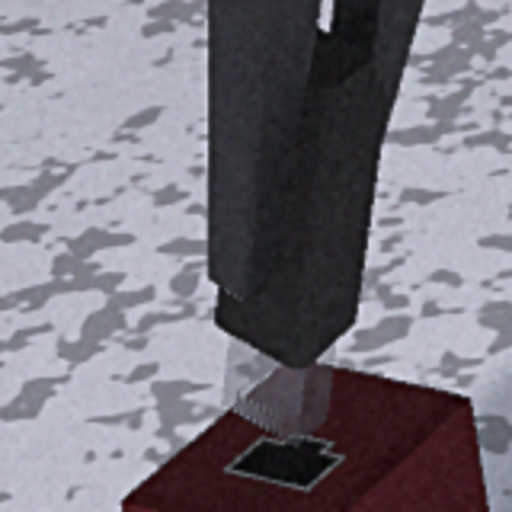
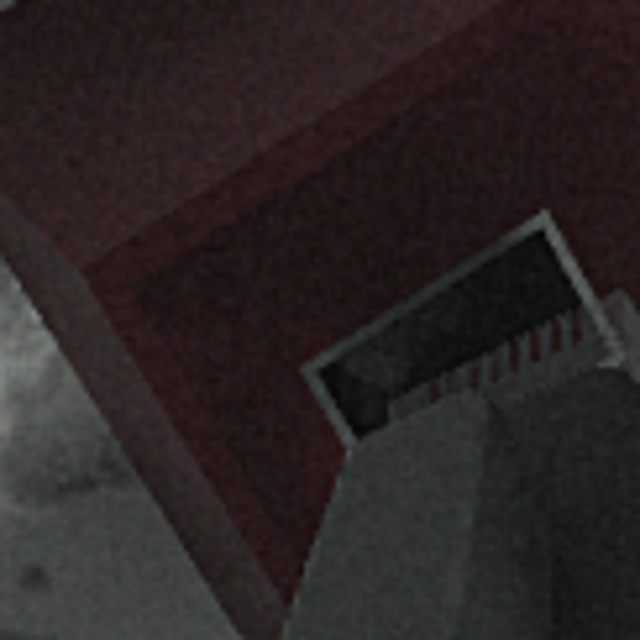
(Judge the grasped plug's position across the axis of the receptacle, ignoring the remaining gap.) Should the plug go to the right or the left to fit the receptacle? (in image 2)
It should go to the left.
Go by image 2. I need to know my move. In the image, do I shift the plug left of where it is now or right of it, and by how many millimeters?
Left of it, 1 mm
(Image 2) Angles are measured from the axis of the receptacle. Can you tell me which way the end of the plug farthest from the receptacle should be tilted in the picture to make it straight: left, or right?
Right
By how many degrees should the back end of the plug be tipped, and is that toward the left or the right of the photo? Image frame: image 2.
18°, toward the right.
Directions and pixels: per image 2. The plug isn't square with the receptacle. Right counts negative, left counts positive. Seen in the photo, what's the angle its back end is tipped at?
18°
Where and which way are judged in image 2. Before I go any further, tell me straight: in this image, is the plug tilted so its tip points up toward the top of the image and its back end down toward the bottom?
Yes
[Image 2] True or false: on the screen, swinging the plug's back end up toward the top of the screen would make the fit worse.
False
